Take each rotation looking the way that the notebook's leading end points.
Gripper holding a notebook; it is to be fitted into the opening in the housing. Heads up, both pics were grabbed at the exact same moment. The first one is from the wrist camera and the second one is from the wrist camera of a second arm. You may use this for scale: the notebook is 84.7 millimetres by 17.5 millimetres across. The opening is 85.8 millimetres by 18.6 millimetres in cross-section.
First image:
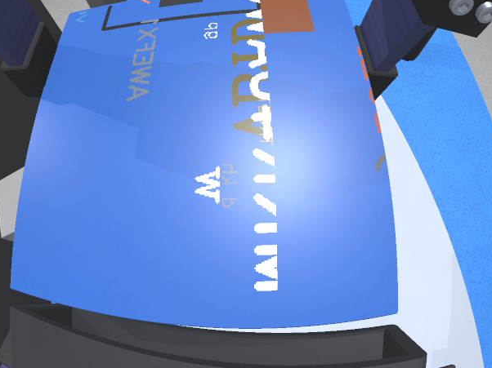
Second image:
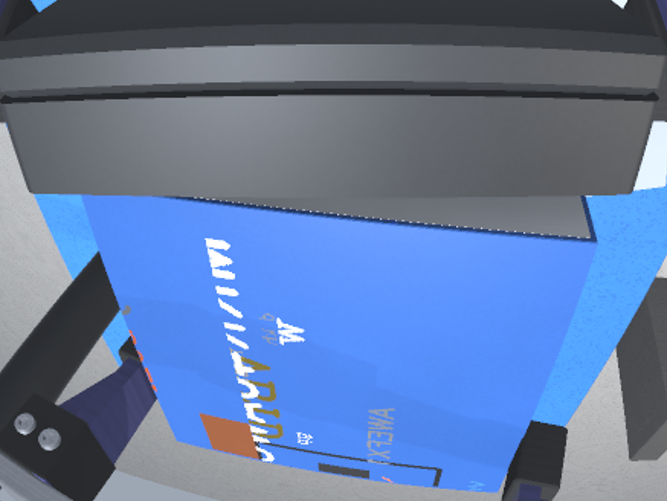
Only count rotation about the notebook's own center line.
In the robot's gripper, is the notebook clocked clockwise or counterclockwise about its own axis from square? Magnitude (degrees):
clockwise, 10 degrees
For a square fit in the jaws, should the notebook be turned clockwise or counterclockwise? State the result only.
counterclockwise
